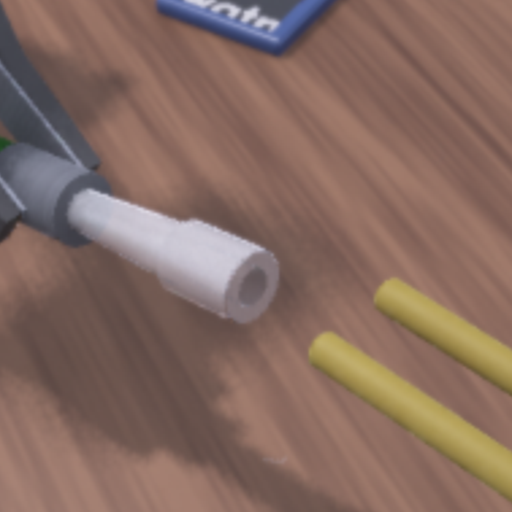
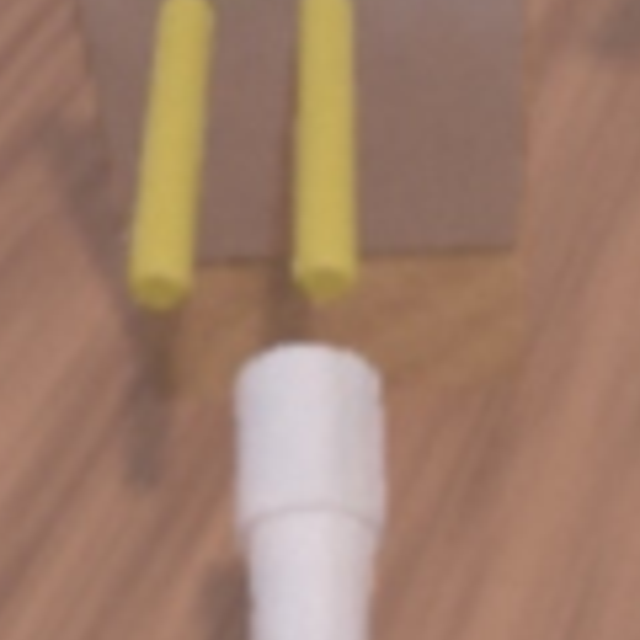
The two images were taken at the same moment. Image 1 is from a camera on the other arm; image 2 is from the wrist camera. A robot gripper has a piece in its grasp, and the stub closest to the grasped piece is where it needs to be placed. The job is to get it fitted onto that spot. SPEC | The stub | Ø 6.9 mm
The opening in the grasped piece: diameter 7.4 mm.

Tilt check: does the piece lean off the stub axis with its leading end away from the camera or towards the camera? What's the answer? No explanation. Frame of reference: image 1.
Towards
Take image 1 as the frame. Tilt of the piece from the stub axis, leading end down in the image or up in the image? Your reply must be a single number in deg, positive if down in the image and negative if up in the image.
-7
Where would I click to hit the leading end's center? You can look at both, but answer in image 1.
(252, 287)
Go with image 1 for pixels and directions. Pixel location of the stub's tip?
(317, 345)
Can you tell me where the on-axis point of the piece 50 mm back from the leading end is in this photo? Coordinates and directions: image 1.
(74, 206)
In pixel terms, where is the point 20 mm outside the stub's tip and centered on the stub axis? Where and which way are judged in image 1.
(233, 289)
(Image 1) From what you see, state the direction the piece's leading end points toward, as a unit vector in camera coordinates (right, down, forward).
[0.71, 0.34, -0.62]
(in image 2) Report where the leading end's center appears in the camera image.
(308, 383)
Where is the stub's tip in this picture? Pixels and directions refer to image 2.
(325, 284)
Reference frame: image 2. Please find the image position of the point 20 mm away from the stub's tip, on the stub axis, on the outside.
(325, 416)
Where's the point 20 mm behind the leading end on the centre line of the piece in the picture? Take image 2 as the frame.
(310, 560)
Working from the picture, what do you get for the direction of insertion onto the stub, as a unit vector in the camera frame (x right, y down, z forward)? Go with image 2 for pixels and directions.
[-0.04, -0.73, 0.69]
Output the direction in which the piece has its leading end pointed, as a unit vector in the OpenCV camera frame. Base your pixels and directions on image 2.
[-0.05, -0.86, 0.51]
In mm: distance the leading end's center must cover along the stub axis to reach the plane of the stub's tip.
17 mm
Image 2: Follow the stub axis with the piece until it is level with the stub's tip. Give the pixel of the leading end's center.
(309, 274)
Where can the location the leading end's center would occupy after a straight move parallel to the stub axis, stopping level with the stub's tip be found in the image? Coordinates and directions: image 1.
(324, 334)
